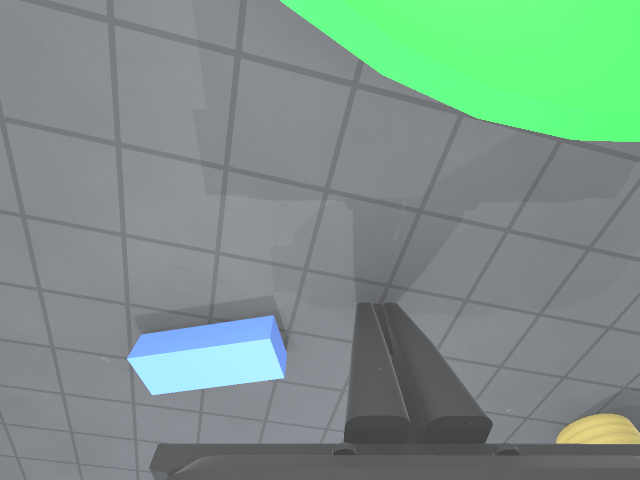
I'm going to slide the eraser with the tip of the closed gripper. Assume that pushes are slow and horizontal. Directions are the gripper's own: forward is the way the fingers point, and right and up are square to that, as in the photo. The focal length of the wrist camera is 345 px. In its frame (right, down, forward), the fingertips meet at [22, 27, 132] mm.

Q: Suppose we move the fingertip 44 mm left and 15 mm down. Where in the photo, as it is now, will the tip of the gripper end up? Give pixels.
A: [263, 337]

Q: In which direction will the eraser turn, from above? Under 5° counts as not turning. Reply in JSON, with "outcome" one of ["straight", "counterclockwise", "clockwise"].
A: {"outcome": "straight"}
